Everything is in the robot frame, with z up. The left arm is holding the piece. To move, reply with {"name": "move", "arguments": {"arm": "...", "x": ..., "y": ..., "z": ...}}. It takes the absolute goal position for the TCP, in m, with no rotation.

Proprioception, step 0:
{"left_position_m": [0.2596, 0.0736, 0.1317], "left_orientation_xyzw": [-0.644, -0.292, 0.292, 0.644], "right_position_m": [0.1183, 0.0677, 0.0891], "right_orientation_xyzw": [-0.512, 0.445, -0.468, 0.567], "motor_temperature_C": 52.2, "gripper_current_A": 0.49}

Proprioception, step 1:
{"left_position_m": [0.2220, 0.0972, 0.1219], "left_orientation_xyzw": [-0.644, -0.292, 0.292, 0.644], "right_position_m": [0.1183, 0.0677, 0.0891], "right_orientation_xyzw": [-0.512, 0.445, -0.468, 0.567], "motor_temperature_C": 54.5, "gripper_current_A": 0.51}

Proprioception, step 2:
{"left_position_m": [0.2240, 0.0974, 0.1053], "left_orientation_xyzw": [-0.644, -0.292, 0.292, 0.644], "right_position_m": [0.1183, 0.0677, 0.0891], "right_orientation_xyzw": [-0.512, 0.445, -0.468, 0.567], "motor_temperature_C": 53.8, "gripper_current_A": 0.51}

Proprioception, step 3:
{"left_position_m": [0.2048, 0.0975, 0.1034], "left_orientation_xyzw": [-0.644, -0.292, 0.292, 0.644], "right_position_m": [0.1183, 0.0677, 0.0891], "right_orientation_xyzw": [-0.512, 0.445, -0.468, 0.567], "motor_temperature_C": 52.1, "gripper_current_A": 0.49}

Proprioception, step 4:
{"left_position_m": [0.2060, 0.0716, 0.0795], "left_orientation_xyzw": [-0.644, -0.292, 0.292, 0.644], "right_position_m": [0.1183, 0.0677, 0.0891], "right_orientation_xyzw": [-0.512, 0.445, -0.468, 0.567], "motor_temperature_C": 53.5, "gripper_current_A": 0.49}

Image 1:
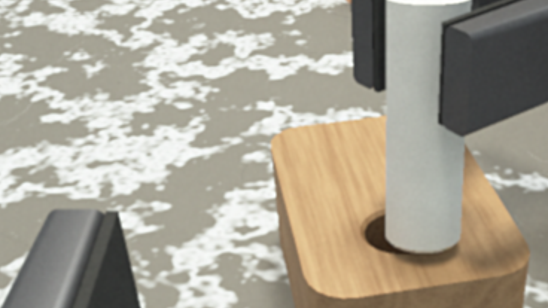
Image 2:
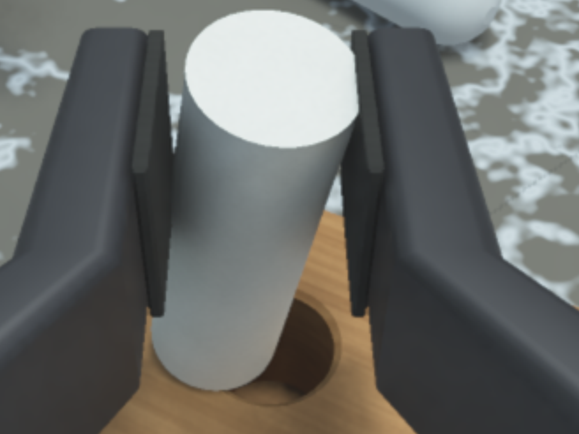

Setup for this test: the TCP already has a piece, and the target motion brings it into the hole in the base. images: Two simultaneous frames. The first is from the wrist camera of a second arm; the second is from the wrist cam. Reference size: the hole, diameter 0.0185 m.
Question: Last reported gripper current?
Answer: 0.49 A

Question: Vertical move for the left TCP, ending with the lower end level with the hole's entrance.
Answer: {"name": "move", "arguments": {"arm": "left", "x": 0.2060, "y": 0.0716, "z": 0.0778}}

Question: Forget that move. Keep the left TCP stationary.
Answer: {"name": "move", "arguments": {"arm": "left", "x": 0.2060, "y": 0.0716, "z": 0.0795}}
